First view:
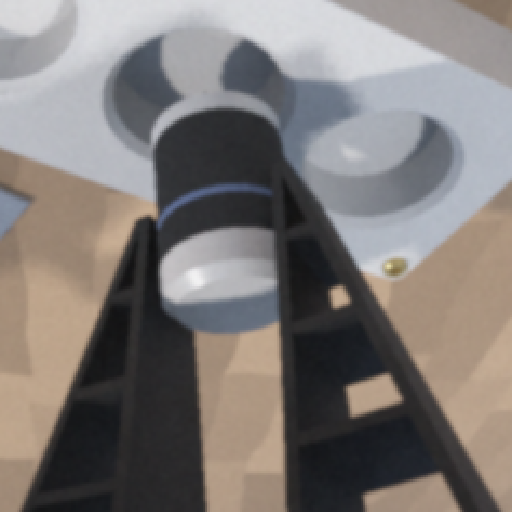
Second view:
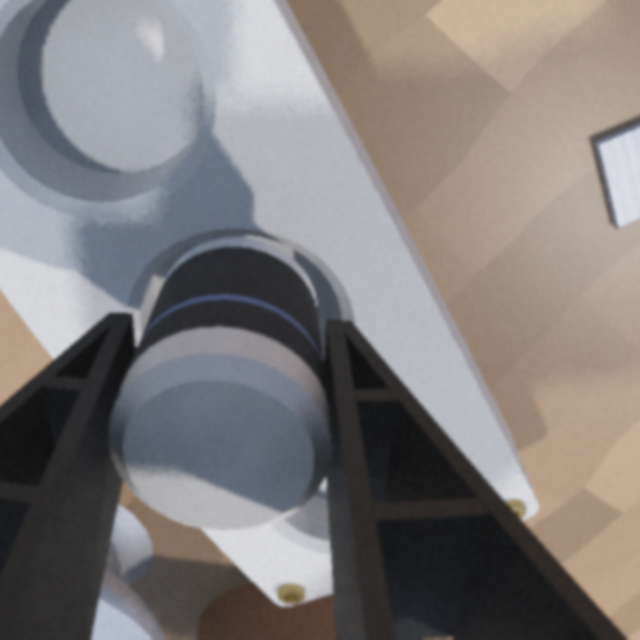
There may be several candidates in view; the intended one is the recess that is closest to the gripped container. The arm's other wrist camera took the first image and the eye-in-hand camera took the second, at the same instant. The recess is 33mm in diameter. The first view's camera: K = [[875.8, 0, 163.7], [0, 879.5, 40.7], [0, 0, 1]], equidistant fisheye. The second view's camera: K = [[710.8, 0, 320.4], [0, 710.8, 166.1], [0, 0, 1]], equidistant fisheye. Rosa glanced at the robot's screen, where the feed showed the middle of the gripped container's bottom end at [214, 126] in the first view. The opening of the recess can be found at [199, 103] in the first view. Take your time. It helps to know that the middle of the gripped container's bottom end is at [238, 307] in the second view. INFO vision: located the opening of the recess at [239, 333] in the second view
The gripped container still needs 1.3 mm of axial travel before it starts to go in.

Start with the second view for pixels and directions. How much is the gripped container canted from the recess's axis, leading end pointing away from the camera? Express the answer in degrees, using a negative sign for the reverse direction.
6
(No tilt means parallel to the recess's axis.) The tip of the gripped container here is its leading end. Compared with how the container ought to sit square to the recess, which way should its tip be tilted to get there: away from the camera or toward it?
Toward it
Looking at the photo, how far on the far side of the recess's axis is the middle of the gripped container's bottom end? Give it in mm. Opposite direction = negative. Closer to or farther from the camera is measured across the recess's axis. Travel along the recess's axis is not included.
-5.6
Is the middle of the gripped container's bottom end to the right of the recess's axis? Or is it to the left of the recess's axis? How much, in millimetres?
Left, 0.6 mm
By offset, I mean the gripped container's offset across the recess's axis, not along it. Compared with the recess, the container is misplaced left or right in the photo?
Left
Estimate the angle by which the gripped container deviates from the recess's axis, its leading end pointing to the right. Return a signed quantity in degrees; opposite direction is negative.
1
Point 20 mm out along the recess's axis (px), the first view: [202, 183]
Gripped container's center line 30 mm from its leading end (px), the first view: [230, 260]
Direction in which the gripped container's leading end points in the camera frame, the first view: [-0.05, -0.70, 0.71]
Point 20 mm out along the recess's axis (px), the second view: [231, 412]
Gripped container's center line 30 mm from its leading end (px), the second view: [223, 414]
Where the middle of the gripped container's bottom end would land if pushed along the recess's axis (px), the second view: [238, 302]
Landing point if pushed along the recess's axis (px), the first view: [214, 121]
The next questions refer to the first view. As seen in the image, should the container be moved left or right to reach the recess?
Left
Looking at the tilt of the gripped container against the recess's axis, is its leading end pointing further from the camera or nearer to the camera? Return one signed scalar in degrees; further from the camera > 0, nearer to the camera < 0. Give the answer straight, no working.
-6
